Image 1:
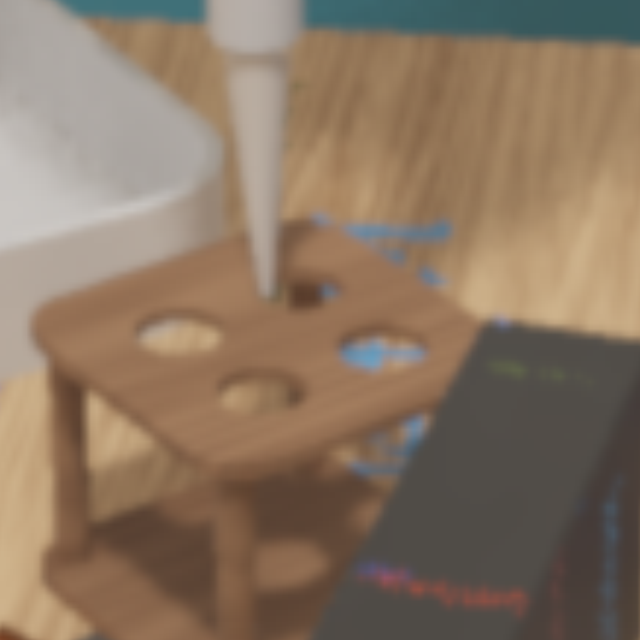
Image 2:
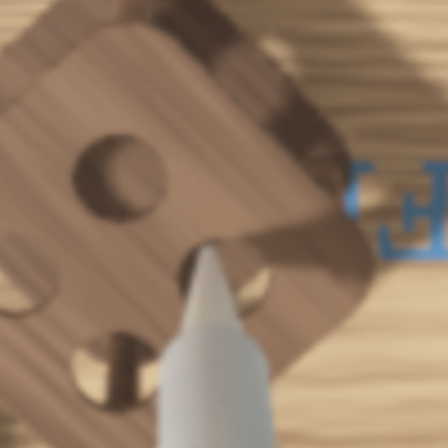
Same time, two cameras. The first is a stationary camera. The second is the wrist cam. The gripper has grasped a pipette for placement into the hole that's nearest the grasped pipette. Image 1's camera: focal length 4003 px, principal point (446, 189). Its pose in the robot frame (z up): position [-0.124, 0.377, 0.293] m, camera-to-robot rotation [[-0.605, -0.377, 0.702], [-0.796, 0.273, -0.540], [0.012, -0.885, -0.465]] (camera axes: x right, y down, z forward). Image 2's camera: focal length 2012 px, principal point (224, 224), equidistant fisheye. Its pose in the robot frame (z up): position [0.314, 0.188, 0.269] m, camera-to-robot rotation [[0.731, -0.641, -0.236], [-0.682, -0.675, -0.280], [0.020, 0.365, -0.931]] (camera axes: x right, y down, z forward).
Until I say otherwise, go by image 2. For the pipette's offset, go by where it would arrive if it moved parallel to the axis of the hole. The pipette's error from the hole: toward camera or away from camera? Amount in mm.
Toward camera, 3.9 mm.
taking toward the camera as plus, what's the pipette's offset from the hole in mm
+3.9 mm
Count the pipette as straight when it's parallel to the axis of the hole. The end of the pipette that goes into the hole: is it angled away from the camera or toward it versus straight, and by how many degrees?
Away from the camera, 2°
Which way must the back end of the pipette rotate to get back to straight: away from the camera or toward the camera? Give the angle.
Away from the camera, 2°
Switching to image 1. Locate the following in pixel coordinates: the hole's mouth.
(298, 288)
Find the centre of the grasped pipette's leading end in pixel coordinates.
(266, 293)
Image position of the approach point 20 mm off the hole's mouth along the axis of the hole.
(297, 151)
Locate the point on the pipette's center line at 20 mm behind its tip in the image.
(261, 155)
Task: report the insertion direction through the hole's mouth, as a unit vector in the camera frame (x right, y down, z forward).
[-0.01, 0.89, 0.46]
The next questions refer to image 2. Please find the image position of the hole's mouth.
(223, 280)
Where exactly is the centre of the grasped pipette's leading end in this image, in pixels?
(208, 252)
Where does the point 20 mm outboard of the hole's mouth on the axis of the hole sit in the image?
(227, 348)
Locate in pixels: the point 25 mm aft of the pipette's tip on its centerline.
(211, 330)
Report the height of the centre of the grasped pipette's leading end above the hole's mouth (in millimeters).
0.2
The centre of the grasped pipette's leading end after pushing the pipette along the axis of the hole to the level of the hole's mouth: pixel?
(208, 251)
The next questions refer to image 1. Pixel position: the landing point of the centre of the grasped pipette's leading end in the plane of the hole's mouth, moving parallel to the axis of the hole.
(266, 294)
